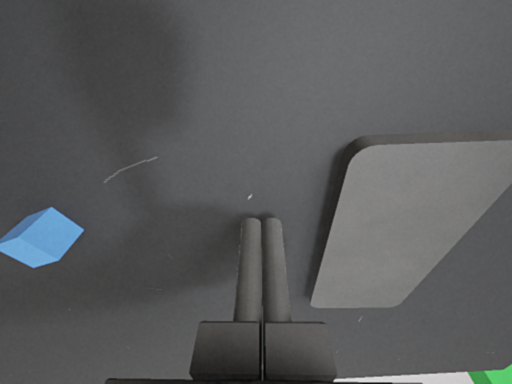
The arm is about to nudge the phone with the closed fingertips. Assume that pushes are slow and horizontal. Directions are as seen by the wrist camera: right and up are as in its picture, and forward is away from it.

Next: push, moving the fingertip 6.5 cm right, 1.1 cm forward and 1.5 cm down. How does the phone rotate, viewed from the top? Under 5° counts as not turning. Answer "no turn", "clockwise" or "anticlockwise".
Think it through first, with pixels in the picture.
The push goes from (261, 228) to (364, 248).
In the picture, it goes mostly right.
The center of mass is at (379, 250).
The push's line passes through the center of mass.
Pushing right, through the center of mass, slides it with almost no turn.
Answer: no turn
